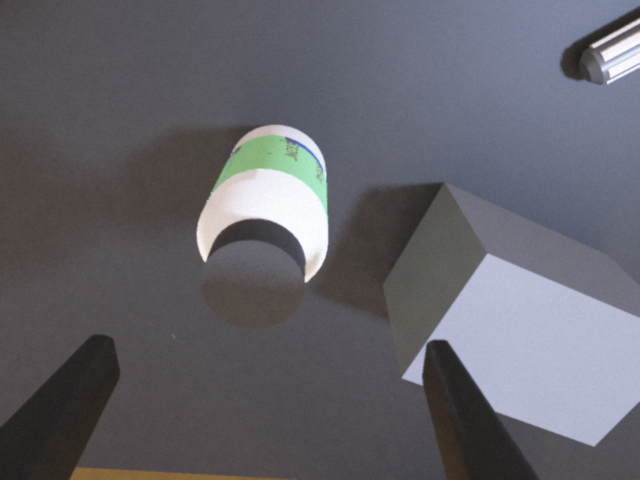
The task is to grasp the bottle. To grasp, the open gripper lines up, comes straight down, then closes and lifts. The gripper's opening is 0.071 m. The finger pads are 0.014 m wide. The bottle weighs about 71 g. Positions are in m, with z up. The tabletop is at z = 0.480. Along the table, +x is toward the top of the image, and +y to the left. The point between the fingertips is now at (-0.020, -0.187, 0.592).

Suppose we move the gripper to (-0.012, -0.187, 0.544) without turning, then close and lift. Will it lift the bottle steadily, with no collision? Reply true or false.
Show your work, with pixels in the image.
Open fingertips: (168, 231) and (399, 235)
Their height above the table: 0.064 m
Way in: clear.
The fingers overlap it by 0.025 m from their tips.
Width at the pads: 0.038 m
Once gripped, the pads press on it about 30° from head-on.
Weight: about 71 g
Center of mass: (268, 211), 0.004 m horizontally from the middle of where it's gripped
The pads can hold that.
Answer: true

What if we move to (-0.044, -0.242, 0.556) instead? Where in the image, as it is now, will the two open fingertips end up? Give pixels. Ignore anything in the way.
(345, 340) and (570, 343)

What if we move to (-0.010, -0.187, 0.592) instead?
(109, 321) and (428, 326)
